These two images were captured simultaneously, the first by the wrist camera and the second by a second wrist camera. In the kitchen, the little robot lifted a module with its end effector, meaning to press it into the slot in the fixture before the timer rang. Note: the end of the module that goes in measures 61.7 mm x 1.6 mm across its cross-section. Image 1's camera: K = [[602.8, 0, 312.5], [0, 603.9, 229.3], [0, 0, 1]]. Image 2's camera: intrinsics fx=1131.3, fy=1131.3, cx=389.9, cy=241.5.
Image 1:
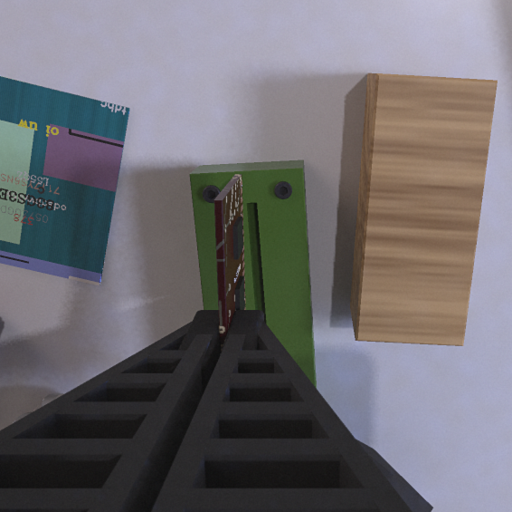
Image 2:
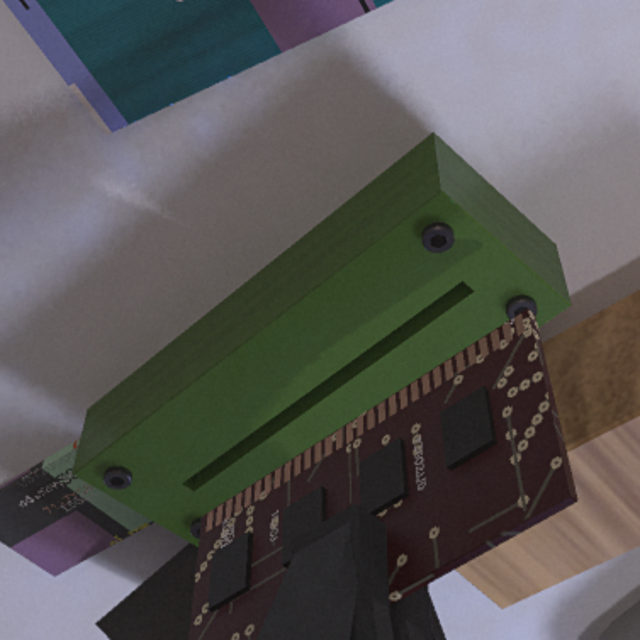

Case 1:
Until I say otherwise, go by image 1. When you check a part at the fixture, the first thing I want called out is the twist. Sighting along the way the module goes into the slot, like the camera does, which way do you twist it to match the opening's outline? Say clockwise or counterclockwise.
counterclockwise
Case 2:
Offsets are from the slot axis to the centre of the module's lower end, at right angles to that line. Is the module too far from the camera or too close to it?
Too close to the camera, by 9 mm.
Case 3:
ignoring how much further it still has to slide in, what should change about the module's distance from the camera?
make it farther
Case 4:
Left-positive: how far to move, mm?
-6 mm
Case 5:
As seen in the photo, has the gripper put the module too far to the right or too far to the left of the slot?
It has put it too far to the left.
